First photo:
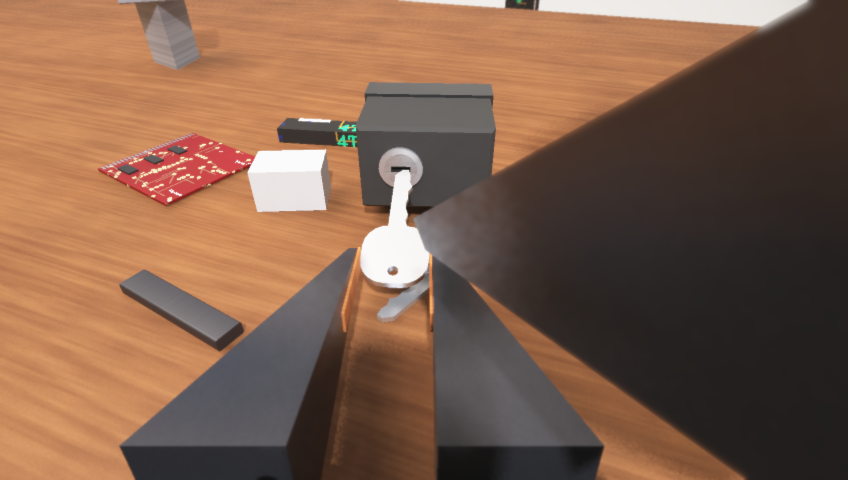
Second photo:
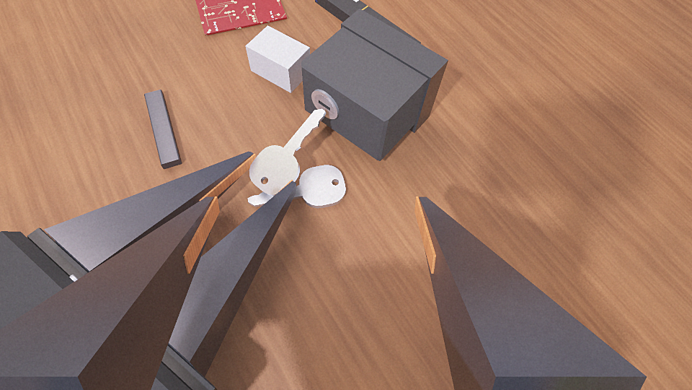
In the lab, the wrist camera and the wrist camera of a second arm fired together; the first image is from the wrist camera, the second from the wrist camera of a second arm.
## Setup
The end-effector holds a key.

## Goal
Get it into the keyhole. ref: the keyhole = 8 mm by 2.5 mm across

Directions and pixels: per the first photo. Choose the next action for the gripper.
Tilt the key's rear end 19° toward the viewer, pivoting on its tip. Move the key 2 mm to the left and 1 mm away from the viewer. Then guide it straight in.
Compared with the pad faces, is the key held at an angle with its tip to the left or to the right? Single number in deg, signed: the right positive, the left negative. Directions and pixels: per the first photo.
4
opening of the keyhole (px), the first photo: (400, 169)
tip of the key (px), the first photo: (406, 171)
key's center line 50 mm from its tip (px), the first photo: (392, 279)
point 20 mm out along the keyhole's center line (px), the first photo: (396, 194)
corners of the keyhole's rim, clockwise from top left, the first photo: (390, 166), (410, 166), (410, 172), (391, 171)
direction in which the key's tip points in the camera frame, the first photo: [0.07, -0.82, 0.56]
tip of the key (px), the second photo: (323, 110)
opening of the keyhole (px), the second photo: (324, 105)
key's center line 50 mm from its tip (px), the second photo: (262, 185)
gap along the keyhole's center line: 3 mm
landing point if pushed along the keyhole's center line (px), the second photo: (327, 107)
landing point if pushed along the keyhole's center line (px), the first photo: (406, 168)
